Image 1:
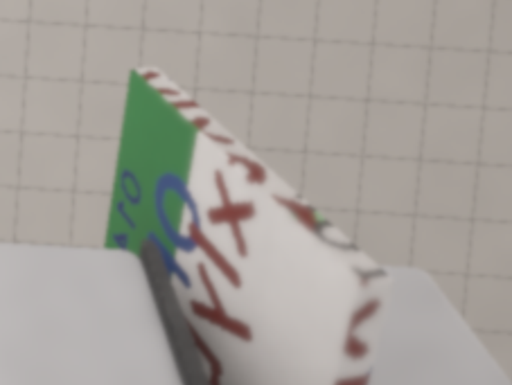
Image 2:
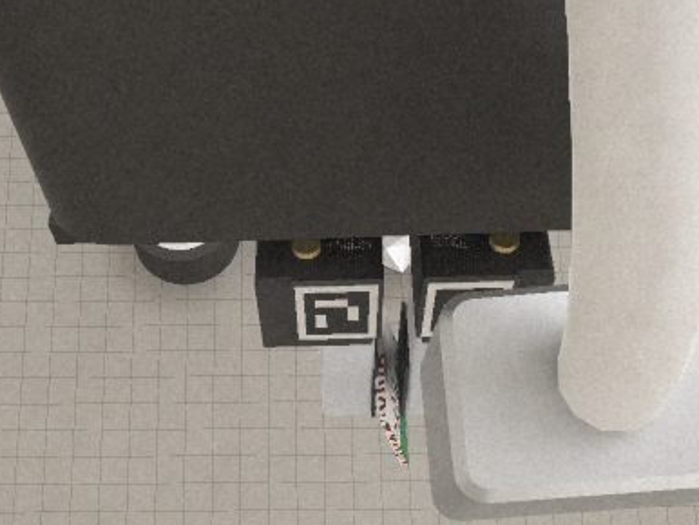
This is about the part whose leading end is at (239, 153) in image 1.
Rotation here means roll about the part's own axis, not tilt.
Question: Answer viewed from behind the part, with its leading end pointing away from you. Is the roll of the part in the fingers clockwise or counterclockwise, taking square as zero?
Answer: clockwise

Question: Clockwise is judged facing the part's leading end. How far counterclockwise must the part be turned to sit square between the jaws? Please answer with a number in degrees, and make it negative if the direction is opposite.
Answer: -16
